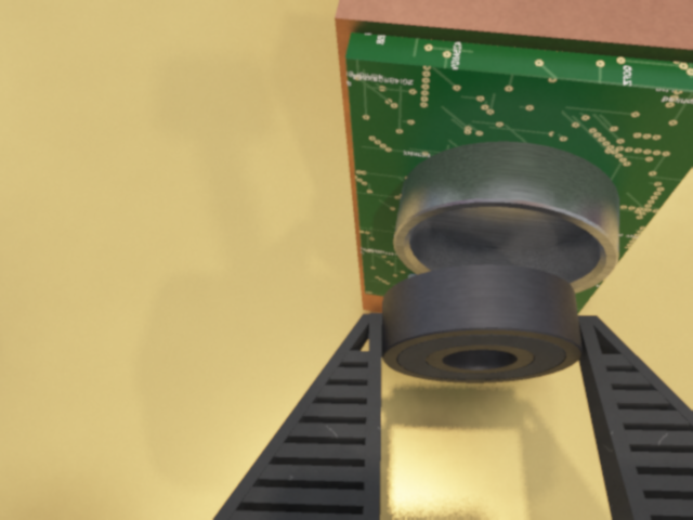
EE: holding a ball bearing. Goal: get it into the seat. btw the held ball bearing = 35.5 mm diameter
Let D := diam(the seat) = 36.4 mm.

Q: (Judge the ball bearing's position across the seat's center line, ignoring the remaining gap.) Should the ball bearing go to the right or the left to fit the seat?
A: It should go to the right.
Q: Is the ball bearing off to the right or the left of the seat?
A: It's off to the left.
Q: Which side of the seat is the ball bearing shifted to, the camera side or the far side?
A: The camera side, 1 mm.
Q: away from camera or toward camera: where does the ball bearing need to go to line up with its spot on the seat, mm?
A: away from camera, 1 mm
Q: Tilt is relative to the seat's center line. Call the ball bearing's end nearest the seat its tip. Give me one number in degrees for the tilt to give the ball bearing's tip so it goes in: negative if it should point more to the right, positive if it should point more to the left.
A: -8°
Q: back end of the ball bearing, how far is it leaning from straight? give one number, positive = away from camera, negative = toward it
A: +2°
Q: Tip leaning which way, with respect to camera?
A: Toward the camera.
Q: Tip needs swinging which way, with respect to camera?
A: Away from the camera.
